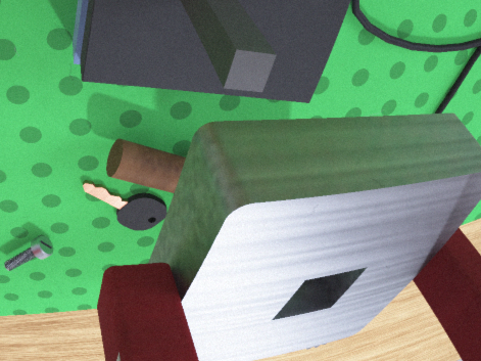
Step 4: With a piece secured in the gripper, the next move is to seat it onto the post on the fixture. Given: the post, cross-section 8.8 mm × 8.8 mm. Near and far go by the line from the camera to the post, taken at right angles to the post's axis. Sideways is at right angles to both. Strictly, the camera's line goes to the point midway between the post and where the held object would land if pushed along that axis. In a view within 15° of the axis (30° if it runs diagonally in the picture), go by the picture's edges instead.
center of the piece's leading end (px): (291, 229)
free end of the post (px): (250, 71)
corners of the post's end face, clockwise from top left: (236, 49), (276, 54), (262, 92), (223, 88)
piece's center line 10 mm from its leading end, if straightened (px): (313, 289)
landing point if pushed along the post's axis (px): (227, 80)
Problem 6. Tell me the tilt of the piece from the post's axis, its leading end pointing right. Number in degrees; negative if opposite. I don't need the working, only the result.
-3
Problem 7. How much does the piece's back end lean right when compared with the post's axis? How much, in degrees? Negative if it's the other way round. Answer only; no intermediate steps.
+3
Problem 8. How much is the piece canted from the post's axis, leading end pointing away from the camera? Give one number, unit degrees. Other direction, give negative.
-5
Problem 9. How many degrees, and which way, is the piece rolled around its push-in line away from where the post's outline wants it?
3° counterclockwise.
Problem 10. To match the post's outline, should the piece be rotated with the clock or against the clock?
with
